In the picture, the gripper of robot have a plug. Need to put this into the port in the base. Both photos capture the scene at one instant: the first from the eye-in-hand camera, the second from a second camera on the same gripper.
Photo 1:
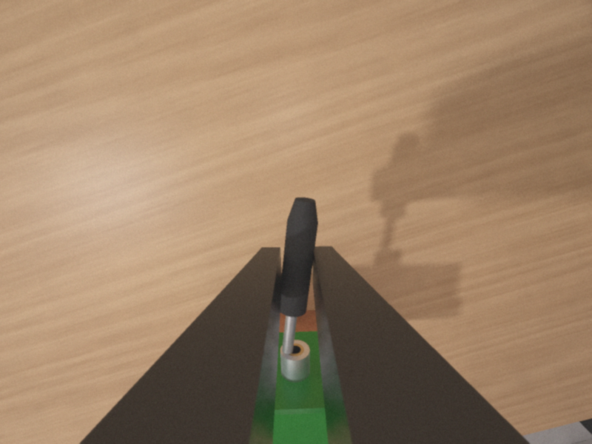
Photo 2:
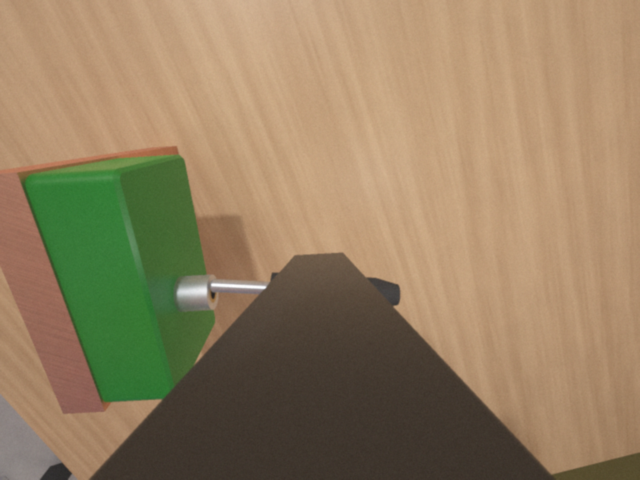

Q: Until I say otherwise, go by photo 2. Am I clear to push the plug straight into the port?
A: Not yet. Tilt the plug's back end 6° up in the image and 4° closer to the camera, pivoting on its tip. Move the plug 2.0 mm down in the image and 2.2 mm farther from the camera. Then push it straight in.

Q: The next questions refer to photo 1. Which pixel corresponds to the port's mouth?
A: [294, 349]

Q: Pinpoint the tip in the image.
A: [287, 351]

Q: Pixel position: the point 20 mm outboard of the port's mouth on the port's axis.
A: [293, 302]

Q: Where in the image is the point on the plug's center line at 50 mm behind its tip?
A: [302, 220]

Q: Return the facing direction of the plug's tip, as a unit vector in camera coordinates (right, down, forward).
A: [-0.11, 0.95, 0.30]

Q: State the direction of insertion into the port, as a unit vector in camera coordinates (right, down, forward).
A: [0.02, 0.95, 0.31]

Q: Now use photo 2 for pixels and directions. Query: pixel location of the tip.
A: [211, 285]

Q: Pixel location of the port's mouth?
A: [212, 292]

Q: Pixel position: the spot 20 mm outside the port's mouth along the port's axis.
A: [277, 288]

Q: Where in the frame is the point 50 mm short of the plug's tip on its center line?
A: [375, 293]

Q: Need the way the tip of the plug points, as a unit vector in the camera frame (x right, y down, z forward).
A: [-1.00, -0.06, -0.04]

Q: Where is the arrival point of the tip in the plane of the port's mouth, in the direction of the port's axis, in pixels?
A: [210, 285]

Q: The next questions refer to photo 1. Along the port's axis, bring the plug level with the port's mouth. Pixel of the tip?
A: [287, 352]

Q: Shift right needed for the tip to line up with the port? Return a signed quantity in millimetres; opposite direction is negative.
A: 2.8

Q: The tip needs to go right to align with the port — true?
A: yes
